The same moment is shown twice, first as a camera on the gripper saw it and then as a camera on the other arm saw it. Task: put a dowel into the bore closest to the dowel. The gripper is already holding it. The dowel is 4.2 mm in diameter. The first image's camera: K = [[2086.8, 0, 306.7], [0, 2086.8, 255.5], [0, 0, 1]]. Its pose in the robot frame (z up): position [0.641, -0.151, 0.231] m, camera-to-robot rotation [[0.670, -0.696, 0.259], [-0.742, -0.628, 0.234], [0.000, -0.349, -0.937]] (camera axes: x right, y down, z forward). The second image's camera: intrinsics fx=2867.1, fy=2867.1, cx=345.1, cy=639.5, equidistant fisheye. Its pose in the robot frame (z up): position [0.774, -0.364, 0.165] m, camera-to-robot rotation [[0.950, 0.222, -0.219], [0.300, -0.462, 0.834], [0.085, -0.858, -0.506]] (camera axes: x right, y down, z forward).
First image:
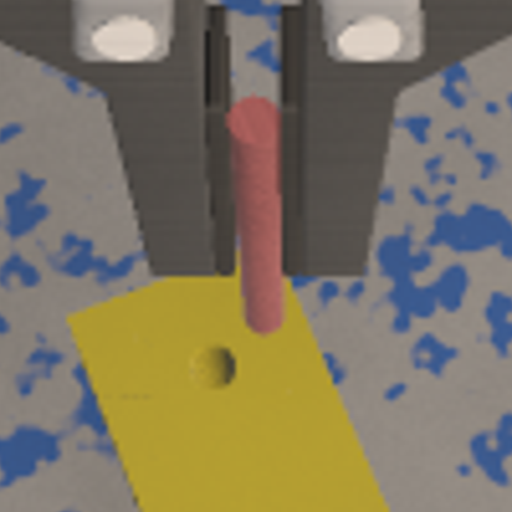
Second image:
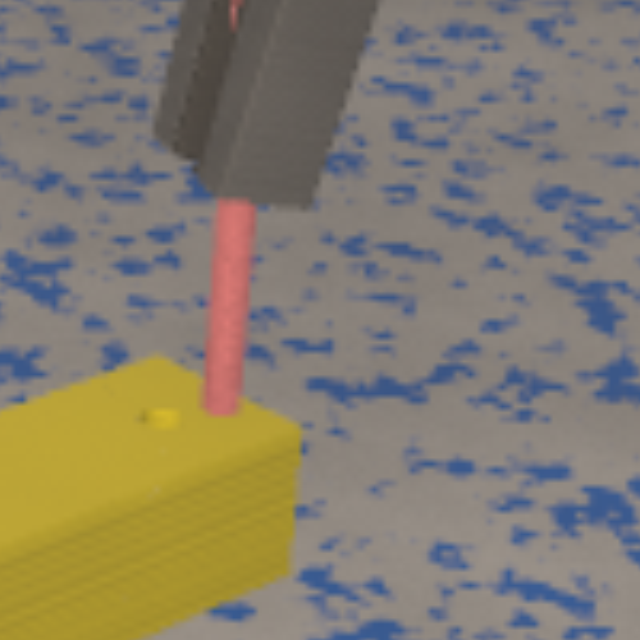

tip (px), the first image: (264, 314)
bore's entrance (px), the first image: (212, 367)
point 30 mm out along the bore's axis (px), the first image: (198, 266)
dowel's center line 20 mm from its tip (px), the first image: (260, 244)
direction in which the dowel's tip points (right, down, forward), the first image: [0.00, 0.35, 0.94]
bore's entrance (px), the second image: (161, 418)
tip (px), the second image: (220, 407)
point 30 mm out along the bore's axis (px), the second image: (177, 159)
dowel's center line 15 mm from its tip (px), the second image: (230, 278)
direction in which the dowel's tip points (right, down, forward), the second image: [-0.09, 0.86, 0.51]
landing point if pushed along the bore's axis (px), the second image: (218, 434)
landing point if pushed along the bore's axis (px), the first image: (264, 325)
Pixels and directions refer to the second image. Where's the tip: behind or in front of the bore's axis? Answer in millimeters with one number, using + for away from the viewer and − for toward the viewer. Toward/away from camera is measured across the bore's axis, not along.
-3.0
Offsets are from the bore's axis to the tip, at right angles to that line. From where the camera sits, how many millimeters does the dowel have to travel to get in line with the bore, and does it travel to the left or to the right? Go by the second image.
6.3 mm, to the left
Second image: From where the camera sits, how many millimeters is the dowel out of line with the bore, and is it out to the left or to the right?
6.3 mm, to the right
